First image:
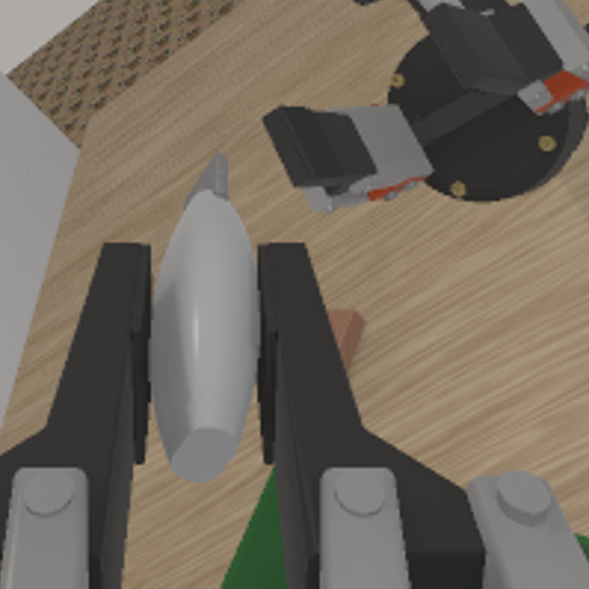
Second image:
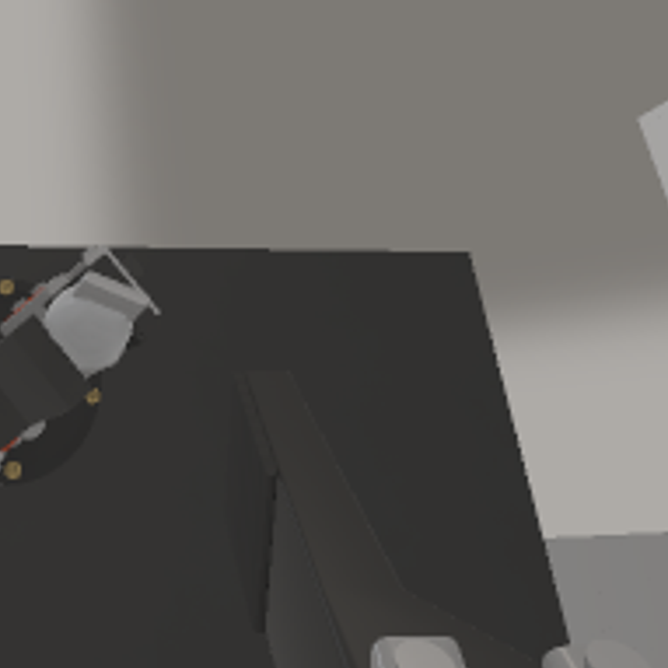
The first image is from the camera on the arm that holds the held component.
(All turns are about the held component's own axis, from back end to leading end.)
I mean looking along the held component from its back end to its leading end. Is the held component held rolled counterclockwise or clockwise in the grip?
clockwise

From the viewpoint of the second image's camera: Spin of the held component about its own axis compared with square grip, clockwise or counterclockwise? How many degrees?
counterclockwise, 28°

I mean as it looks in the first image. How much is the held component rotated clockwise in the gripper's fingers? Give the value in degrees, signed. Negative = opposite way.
28

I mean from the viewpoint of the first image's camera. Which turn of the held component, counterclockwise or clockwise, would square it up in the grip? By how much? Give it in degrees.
counterclockwise, 28°

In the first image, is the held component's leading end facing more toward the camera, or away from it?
away
